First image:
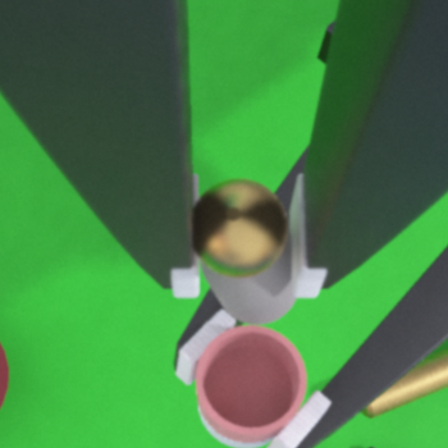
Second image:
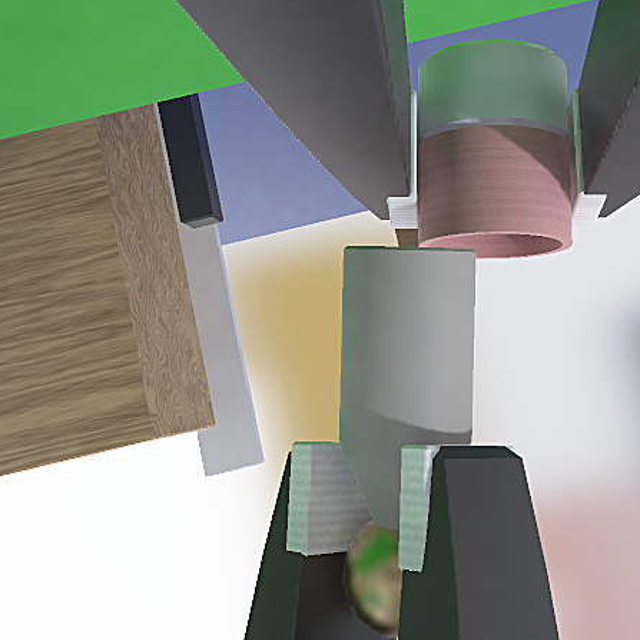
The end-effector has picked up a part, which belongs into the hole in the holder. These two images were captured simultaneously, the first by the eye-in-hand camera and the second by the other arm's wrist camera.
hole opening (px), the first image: [251, 378]
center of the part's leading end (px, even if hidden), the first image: [257, 284]
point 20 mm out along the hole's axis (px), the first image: [255, 362]
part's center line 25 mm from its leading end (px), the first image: [249, 261]
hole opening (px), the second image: [495, 246]
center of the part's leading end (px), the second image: [410, 247]
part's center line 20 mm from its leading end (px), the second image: [407, 373]
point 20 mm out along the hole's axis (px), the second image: [497, 358]
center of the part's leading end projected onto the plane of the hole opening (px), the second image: [410, 226]
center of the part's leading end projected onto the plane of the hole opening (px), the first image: [257, 288]
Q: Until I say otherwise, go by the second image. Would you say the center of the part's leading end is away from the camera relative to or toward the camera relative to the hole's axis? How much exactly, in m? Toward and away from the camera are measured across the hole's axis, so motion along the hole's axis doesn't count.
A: 0.0190 m toward
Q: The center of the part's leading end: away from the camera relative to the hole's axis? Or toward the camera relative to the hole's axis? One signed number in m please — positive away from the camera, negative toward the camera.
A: -0.0190
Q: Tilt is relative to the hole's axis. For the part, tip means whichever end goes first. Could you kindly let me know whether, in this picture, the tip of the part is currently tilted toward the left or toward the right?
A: The tip is tilted toward the right.
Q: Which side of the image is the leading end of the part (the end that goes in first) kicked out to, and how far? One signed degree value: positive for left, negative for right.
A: -2°
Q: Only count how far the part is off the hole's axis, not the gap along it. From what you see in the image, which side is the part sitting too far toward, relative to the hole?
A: The left
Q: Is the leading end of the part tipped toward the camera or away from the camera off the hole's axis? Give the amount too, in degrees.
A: 9° toward
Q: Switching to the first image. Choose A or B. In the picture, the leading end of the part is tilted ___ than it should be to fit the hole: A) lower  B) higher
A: B
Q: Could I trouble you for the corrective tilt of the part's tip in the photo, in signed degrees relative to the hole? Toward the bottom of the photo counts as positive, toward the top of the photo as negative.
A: +6°
